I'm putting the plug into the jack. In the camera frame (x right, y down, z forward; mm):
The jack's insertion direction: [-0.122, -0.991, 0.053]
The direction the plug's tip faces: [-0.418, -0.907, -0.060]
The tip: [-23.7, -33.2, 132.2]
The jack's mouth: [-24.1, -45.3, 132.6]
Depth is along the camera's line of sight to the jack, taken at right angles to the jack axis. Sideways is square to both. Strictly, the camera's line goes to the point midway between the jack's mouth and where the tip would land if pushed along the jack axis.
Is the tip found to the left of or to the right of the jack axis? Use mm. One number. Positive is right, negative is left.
-1.1
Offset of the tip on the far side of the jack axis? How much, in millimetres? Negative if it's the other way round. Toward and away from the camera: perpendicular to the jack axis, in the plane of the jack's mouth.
+0.4
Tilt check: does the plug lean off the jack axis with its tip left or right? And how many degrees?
left, 18°
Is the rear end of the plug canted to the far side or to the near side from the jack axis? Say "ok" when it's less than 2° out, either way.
far side
